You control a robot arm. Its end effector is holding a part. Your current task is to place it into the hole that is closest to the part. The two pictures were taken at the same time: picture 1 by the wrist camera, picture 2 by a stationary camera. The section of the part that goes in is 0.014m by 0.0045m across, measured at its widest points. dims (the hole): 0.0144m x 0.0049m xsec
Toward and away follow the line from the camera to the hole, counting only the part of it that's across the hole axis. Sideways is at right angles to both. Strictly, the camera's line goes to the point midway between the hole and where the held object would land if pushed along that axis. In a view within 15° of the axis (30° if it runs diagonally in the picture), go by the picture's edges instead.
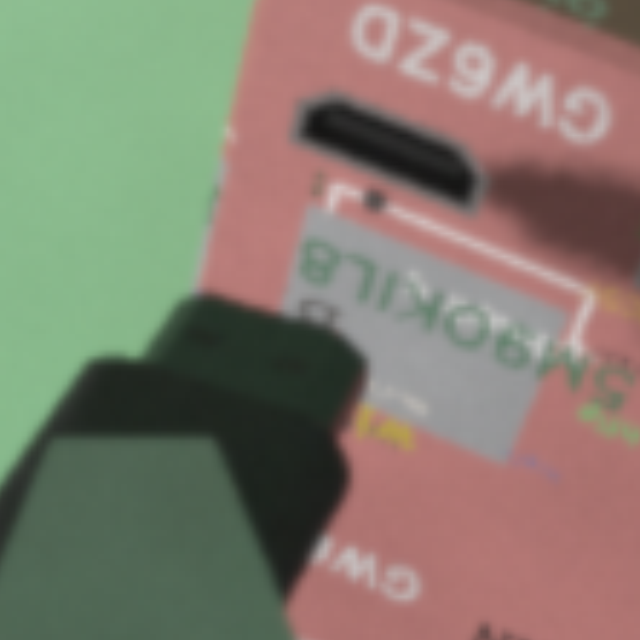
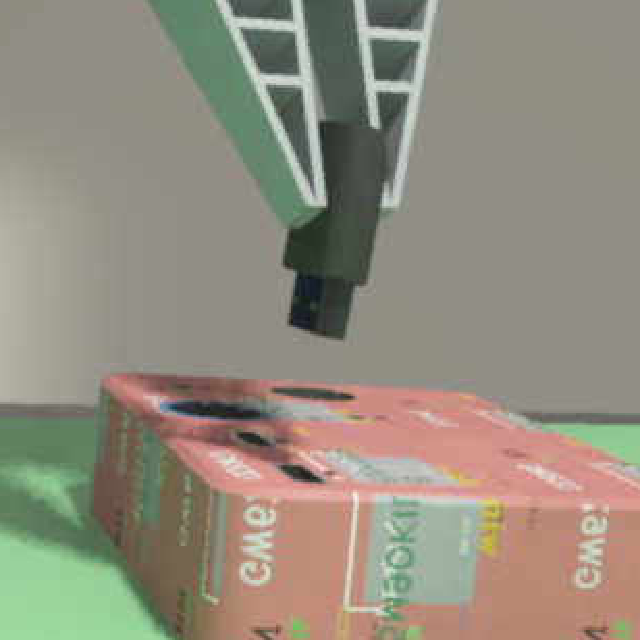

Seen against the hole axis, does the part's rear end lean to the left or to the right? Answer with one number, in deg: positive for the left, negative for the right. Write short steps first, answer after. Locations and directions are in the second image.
Leading end at (312, 331)
30 mm back along its center line: (347, 146)
If it were straight, that would be at (330, 143)
The difference has a component of 17.1 px to the right
At about 6.32 px/mm, that's 17.1 / 6.32 = 2.7 mm
Its rear end leans asin(2.7 / 30) = 5° that way, so its leading end points to the left
Answer: -5
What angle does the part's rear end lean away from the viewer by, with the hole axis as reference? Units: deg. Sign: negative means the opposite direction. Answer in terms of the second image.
+1
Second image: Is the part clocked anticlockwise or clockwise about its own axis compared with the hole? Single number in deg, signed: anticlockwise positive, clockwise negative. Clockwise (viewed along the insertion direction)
+10
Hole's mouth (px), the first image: (390, 148)
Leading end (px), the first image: (274, 331)
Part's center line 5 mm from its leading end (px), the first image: (242, 382)
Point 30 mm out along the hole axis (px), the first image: (232, 396)
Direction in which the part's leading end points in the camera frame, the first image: [0.46, -0.58, 0.67]
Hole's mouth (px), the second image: (298, 473)
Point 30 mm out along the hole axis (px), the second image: (316, 289)
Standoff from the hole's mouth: 23.2 mm
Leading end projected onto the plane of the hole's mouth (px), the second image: (298, 473)
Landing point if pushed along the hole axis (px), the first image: (390, 147)
